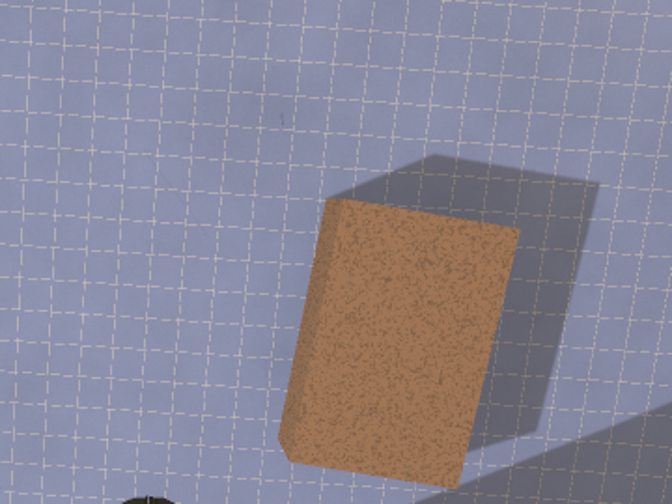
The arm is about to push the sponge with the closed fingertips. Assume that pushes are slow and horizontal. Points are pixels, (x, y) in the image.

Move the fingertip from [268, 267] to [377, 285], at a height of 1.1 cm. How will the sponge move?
It slides, and turns clockwise by about 20° (seen from above).
